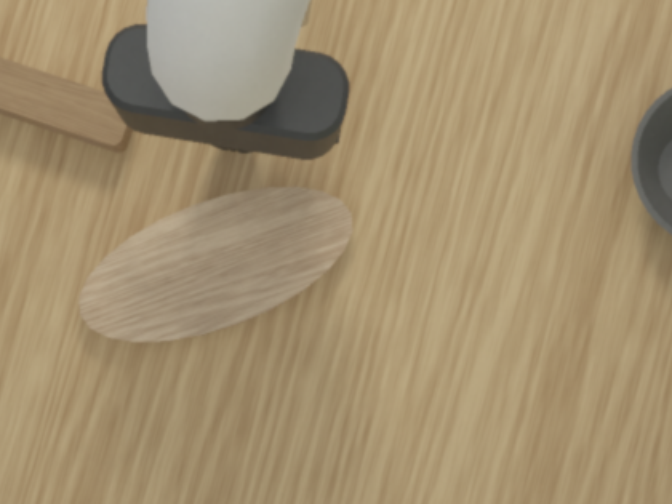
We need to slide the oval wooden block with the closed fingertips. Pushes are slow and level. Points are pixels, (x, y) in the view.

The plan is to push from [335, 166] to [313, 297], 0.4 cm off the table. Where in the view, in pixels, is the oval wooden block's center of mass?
[216, 264]

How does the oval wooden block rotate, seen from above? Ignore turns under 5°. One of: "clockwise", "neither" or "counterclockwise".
clockwise
